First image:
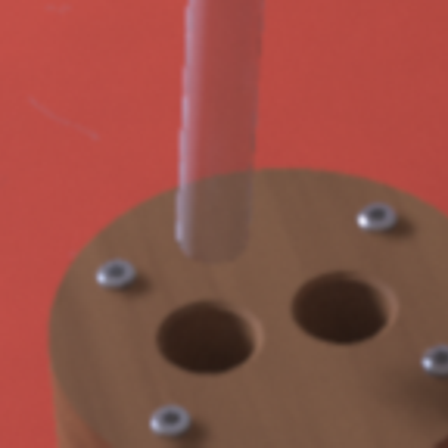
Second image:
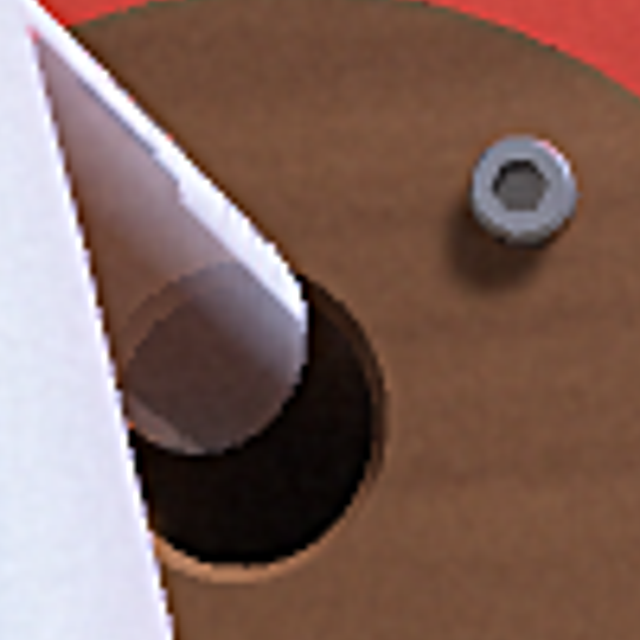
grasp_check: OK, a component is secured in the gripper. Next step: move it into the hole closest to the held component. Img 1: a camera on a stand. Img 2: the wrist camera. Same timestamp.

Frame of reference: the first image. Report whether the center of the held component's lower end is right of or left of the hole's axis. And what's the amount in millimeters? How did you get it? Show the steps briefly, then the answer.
Tip at (212, 241), hole at (209, 337)
Gap along the axis ≈ 15.7 mm
Pushed straight in, it lands at (218, 323)
Its miss has a component of 9.2 px right
Scale that way ≈ 7.13 px/mm
Offset = 9.2 / 7.13 = 1.3 mm
Final answer: Right, 1.3 mm
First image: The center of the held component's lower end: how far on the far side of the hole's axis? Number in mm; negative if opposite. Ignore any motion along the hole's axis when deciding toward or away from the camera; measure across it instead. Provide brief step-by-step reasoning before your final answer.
The first image: tip at (212, 241), hole at (209, 337)
The second image: tip at (205, 339), hole at (237, 416)
Let g be the gap along the axis, d the offset away from the first image's camera, and s the offset to the right in the first image
s ≈ 1.3 mm
In the first image it looks 13.0 mm out along the axis: 0.72 g + 0.69 d = 13.0
In the second image it looks 3.3 mm out along the axis: 0.37 g - 0.68 d - 0.63 s = 3.3
Solving: g = 15.7 mm, d = 2.5 mm
Final answer: 2.5
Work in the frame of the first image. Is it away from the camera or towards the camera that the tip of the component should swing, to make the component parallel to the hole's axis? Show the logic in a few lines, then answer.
If it were straight, the component would be seen about 47° from end-on
It's seen about 45° from end-on
Its upper end leans 47 - 45 = 2° towards the camera, so its tip points away from the camera
Final answer: Towards
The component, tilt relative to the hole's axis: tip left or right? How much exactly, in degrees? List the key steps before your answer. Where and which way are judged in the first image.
Tip at (212, 241)
30 mm back along its center line: (221, 81)
If it were straight, that would be at (202, 75)
The difference has a component of 19.3 px right
At about 7.46 px/mm, that's 19.3 / 7.46 = 2.6 mm
Its upper end leans asin(2.6 / 30) = 5° that way, so its tip points left
Final answer: Left, 5°
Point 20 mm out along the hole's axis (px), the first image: (202, 231)
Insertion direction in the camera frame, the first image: [0.06, 0.82, 0.58]
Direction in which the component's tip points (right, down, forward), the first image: [-0.03, 0.79, 0.61]
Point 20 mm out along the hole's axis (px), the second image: (132, 266)
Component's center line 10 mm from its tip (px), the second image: (134, 275)
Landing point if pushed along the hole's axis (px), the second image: (282, 452)
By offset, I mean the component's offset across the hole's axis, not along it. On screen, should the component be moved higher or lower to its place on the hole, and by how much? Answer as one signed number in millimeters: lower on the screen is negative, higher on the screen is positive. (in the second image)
+1.9 mm
